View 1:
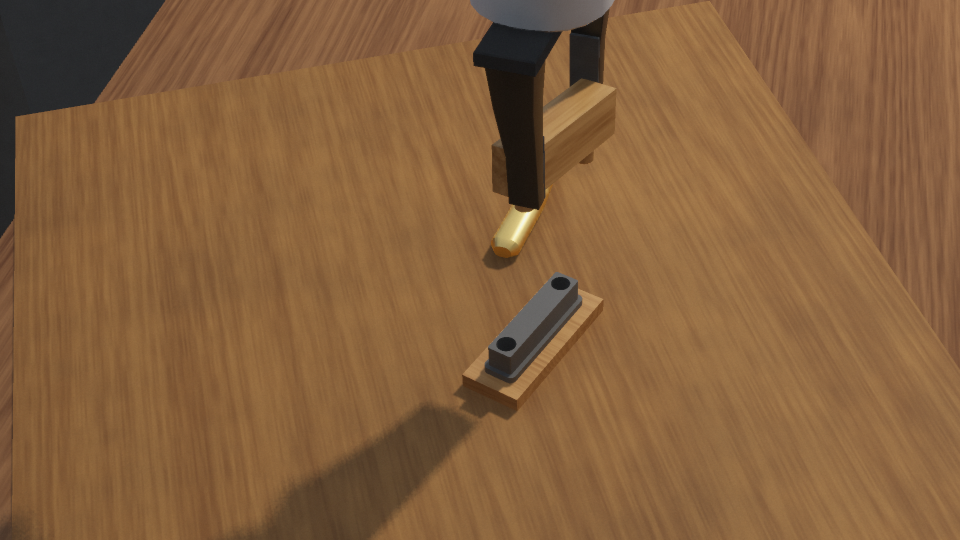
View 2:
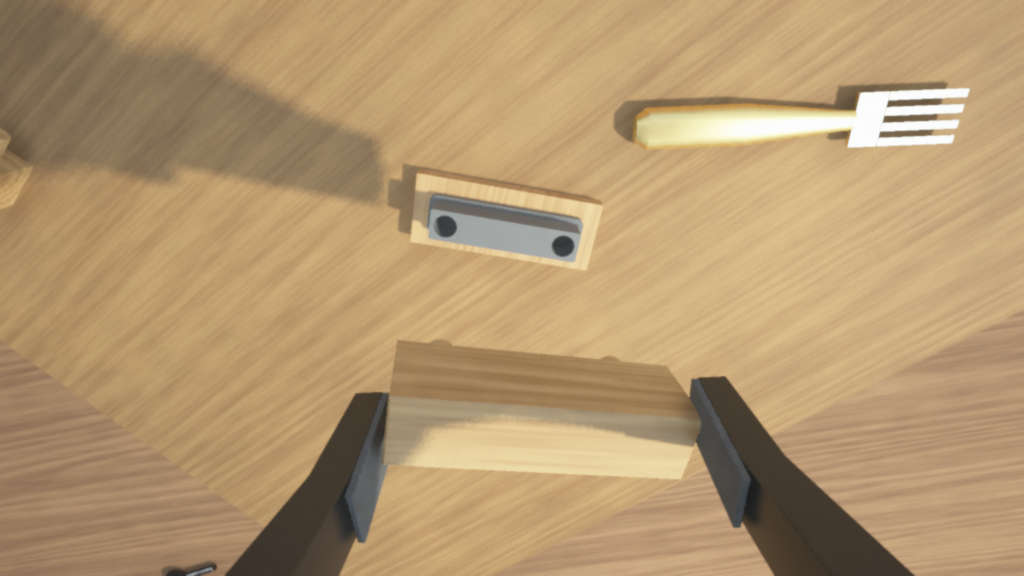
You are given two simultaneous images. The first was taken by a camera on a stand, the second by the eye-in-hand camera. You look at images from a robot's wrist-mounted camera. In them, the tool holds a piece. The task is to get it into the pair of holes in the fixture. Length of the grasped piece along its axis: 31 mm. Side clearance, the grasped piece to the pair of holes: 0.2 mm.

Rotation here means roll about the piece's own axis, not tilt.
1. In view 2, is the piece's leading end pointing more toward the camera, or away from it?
away
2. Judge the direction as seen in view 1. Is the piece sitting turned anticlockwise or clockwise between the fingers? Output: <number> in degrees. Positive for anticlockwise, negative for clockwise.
-14
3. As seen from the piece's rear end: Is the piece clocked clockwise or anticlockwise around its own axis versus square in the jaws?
clockwise
